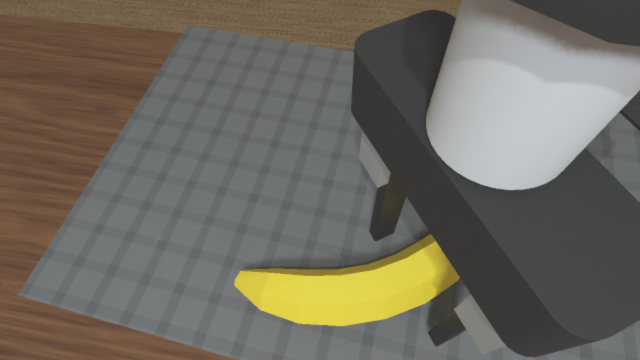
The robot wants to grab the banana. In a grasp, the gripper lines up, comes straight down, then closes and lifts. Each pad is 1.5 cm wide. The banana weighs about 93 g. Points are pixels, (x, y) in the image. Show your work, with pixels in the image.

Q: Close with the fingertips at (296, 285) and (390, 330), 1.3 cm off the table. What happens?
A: Way in: a finger hits the banana at (293, 274).
Answer: A finger hits the banana on the way in.
